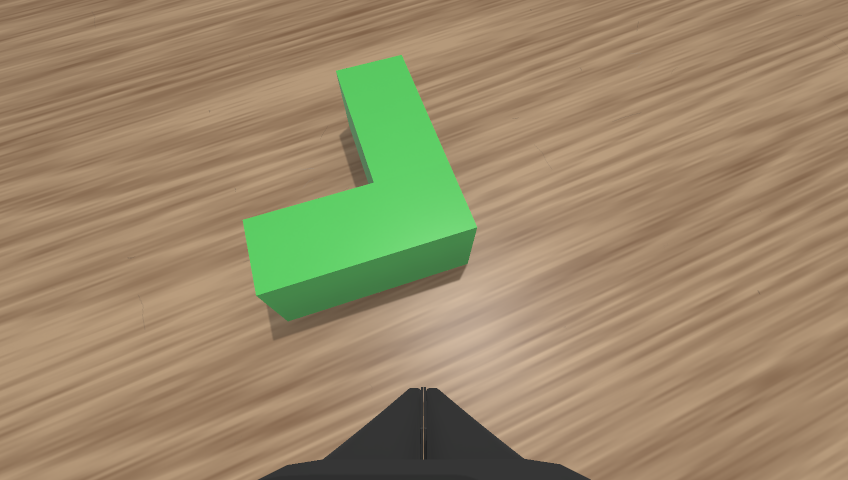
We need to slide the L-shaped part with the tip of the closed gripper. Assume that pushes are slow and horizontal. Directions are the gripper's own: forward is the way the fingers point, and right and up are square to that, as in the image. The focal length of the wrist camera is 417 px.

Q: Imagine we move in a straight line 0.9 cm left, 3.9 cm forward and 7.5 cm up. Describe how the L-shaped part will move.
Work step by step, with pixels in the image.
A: The push goes from (423, 402) to (402, 183).
In the image, it goes mostly up.
The center of mass is at (377, 196). Projected to the push's height, it's at (379, 203).
The push's line passes right of the center of mass.
Pushing up, right of the center of mass, turns it counterclockwise.
Answer: It slides, and turns counterclockwise by about 15° (seen from above).

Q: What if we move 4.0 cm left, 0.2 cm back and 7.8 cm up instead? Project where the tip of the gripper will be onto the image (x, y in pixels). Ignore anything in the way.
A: (297, 162)

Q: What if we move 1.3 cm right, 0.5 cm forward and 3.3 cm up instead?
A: (461, 301)
